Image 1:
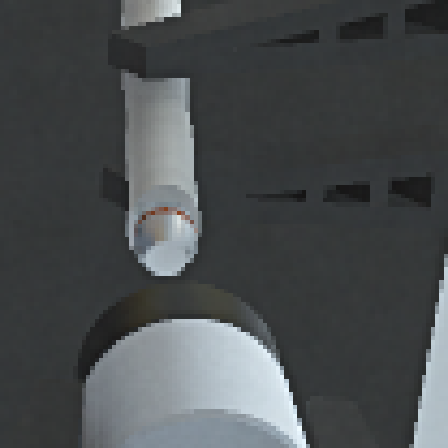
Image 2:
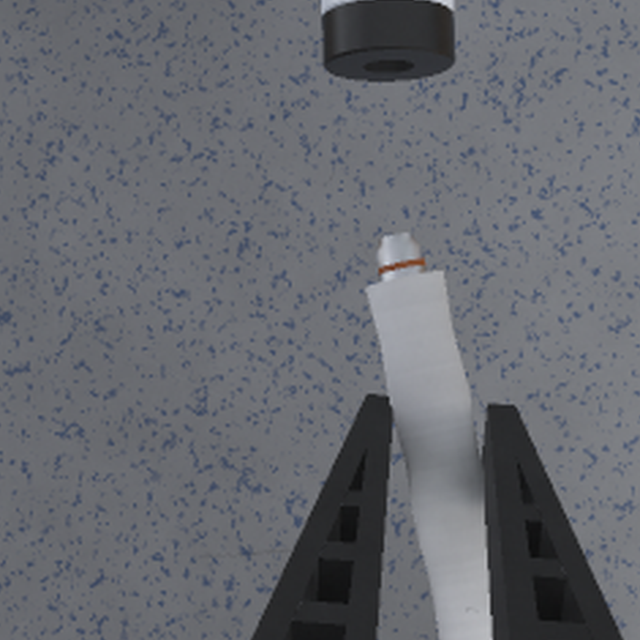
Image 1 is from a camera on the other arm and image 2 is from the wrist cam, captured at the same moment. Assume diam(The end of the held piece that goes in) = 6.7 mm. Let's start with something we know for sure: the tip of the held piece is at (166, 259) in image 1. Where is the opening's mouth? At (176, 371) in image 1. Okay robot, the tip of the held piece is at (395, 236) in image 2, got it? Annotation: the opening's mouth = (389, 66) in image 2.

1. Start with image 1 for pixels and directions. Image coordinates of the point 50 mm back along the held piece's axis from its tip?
(152, 39)
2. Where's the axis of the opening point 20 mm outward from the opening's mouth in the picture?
(158, 278)
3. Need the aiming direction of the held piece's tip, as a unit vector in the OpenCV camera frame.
[0.01, 0.54, -0.84]
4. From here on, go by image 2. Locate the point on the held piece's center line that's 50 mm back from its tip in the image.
(472, 598)
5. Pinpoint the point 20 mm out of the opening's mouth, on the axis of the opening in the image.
(393, 204)
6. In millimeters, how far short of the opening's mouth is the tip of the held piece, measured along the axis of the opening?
24.7 mm
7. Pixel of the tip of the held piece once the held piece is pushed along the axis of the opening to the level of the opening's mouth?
(389, 64)
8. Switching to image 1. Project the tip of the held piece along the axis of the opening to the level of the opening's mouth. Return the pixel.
(189, 370)
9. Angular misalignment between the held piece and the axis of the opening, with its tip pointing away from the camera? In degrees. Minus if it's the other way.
9
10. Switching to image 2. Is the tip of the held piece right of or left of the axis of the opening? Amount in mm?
Right, 0.1 mm
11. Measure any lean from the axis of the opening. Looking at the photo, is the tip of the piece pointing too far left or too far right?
It's pointing too far left.
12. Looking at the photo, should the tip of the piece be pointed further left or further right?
It should be pointed further right.
